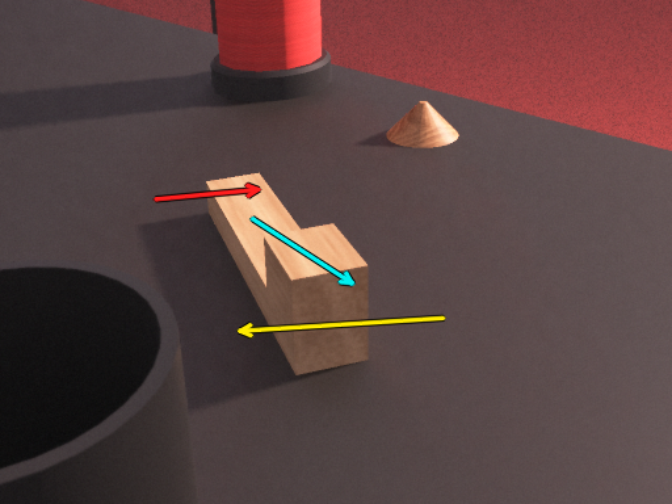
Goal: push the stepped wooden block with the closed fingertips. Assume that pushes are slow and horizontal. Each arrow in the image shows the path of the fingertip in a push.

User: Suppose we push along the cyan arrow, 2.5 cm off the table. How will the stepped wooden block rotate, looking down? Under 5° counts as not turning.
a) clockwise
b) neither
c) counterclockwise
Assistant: b

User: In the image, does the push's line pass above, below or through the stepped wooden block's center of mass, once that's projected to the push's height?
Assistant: Through it

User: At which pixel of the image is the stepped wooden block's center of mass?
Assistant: [282, 261]

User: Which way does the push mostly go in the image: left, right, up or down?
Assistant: right
